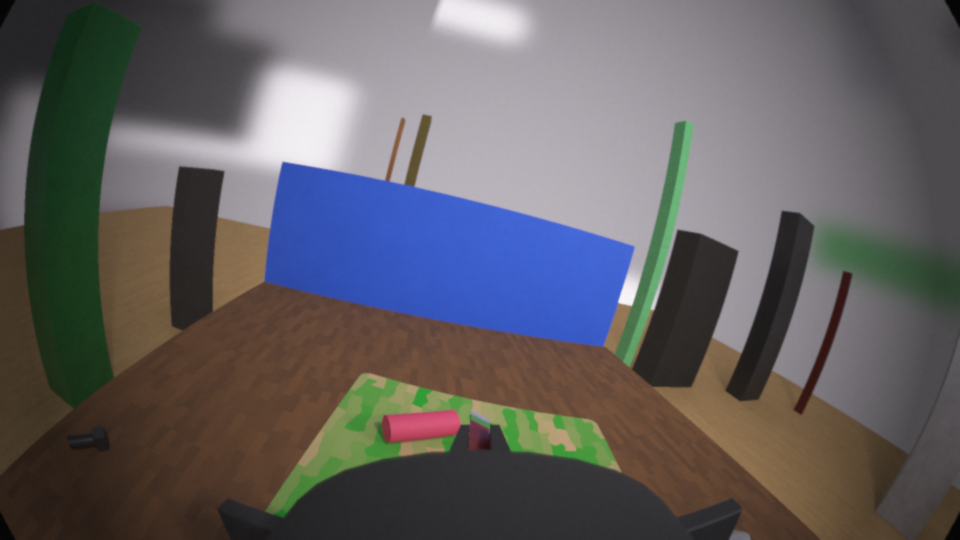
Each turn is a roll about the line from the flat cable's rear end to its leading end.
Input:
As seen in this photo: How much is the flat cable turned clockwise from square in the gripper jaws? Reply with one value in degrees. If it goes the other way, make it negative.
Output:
31
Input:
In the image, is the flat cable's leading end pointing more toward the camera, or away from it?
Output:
Away
